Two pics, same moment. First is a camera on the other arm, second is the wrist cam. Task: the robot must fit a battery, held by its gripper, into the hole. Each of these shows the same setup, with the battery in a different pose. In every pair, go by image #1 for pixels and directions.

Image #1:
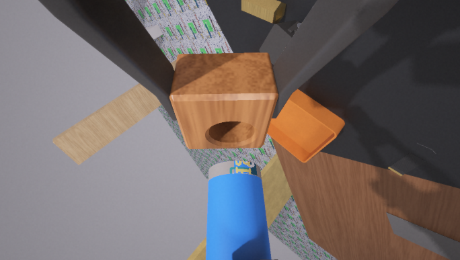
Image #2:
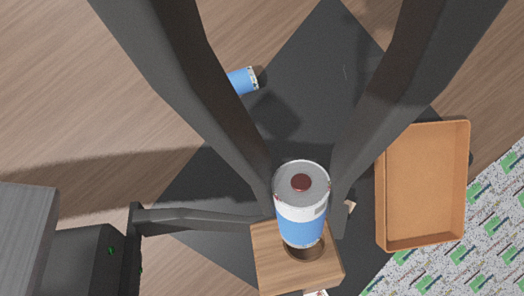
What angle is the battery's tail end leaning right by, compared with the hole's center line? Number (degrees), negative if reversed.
0
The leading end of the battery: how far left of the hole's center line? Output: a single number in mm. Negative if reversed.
-0.6
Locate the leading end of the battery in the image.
(234, 169)

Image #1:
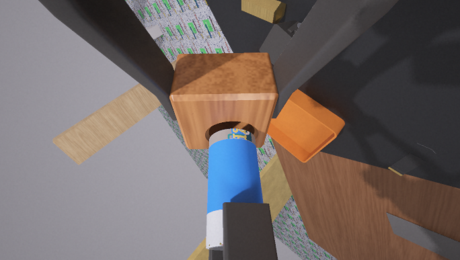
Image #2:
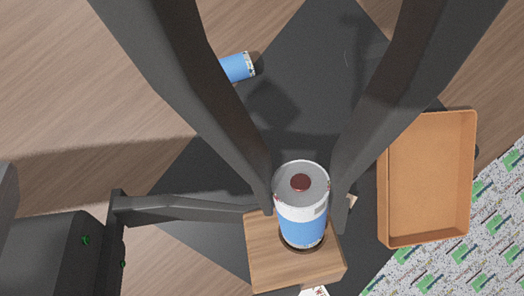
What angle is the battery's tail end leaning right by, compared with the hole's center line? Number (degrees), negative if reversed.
0
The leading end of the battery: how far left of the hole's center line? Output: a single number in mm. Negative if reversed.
-0.1
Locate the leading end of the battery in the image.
(232, 140)

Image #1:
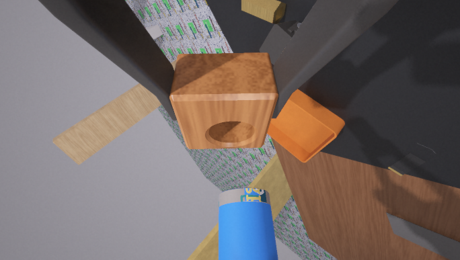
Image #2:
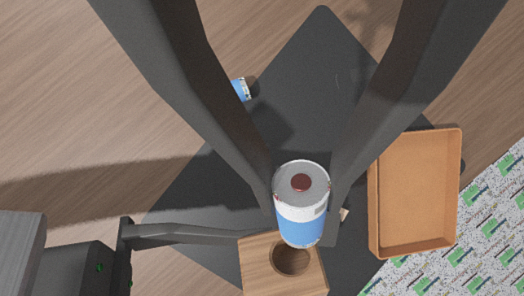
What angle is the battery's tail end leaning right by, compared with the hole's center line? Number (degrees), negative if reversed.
0
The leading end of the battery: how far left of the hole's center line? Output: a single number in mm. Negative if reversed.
-4.8
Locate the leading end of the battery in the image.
(243, 194)

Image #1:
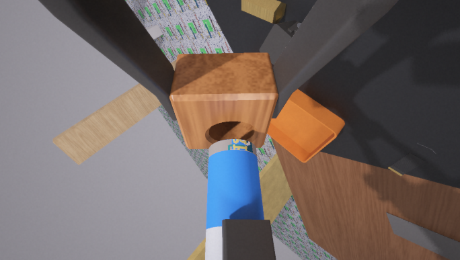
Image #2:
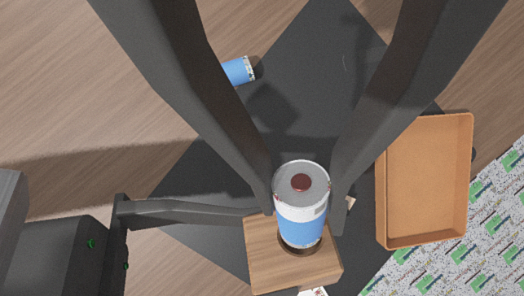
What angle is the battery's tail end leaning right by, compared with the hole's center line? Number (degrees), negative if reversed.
0
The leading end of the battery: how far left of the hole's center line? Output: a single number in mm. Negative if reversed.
0.0
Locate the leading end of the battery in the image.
(232, 149)

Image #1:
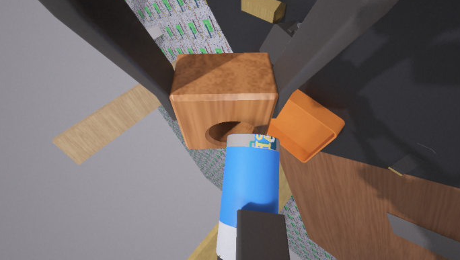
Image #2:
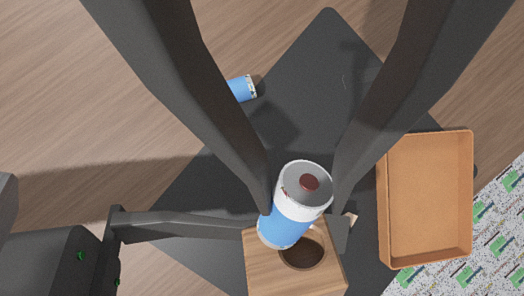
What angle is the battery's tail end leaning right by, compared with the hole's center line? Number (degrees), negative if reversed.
-9
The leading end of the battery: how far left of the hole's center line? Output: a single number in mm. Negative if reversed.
-11.4
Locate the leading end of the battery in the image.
(253, 138)

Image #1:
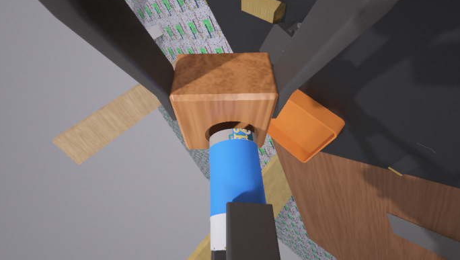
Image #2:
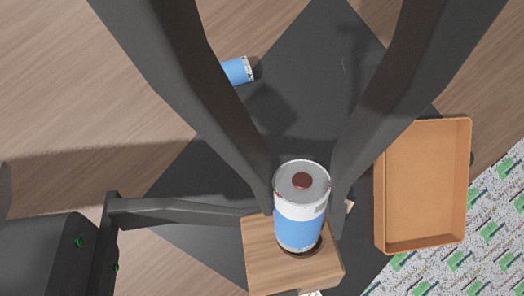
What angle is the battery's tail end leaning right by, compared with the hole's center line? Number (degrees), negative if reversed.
2
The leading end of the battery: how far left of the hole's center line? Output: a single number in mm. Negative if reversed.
-0.4
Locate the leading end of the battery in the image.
(232, 138)
